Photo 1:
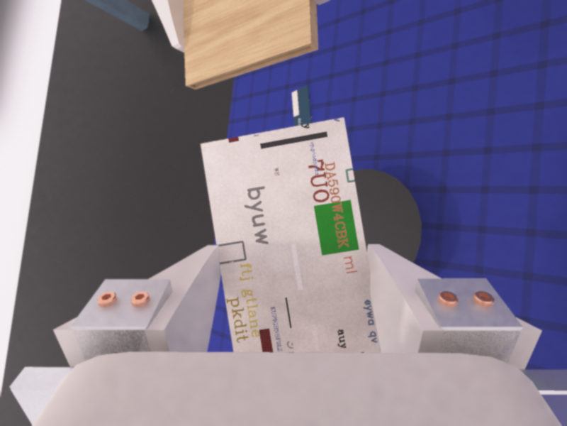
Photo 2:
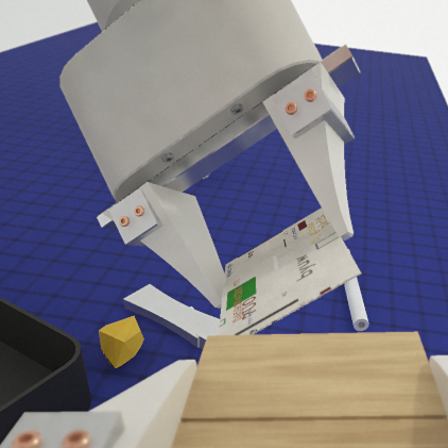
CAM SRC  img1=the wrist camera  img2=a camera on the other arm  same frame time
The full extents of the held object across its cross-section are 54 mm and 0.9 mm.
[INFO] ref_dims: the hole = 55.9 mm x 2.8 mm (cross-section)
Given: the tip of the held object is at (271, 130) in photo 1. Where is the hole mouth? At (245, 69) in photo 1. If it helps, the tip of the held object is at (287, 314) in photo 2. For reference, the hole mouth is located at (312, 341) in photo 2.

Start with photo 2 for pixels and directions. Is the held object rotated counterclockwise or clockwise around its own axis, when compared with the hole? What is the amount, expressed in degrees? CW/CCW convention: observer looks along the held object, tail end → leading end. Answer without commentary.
Clockwise, 28 degrees
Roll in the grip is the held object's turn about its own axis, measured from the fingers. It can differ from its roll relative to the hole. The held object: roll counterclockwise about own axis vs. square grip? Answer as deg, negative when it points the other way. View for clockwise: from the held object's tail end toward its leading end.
3
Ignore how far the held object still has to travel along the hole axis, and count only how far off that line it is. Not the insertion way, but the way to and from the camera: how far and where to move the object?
4.5 mm closer to the camera
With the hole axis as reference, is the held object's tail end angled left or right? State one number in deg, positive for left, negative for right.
6
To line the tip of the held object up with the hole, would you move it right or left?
Right
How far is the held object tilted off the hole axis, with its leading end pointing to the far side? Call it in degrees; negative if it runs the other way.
-4
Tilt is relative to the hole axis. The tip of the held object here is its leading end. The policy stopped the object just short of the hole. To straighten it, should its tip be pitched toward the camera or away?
Its tip should be pitched away from the camera.
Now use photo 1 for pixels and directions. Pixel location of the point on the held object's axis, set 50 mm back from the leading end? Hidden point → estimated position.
(293, 264)
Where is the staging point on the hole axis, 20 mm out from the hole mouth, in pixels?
(247, 122)
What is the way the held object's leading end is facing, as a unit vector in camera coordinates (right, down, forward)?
[-0.16, -0.99, 0.03]
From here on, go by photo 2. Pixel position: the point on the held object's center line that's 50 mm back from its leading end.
(278, 262)
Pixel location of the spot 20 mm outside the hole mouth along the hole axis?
(311, 308)
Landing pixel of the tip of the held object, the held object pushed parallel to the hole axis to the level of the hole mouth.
(284, 354)
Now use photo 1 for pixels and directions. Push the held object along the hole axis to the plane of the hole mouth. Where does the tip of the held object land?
(268, 67)
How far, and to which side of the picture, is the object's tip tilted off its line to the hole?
7° to the left
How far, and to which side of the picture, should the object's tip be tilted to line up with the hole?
7° to the right
